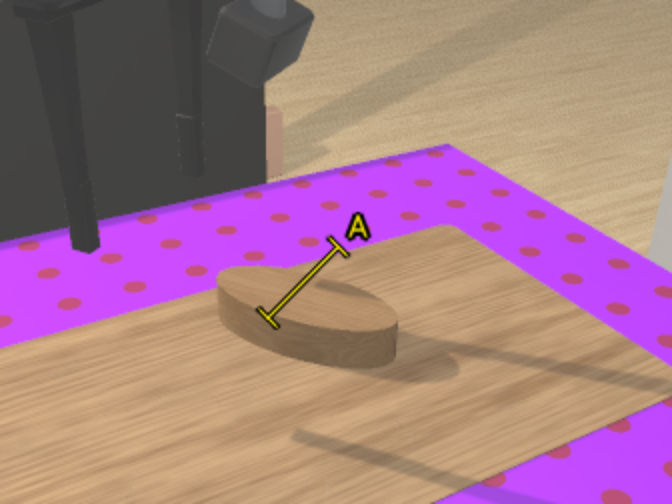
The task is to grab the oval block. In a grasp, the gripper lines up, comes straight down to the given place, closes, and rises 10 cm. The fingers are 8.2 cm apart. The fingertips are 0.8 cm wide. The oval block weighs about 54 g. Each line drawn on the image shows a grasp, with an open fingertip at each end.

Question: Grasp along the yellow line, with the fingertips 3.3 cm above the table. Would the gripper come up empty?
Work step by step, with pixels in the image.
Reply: Open fingertips: (268, 318) and (338, 246)
Way in: clear.
Between the pads: nothing. They close 0.9 cm short of it.
Answer: Yes
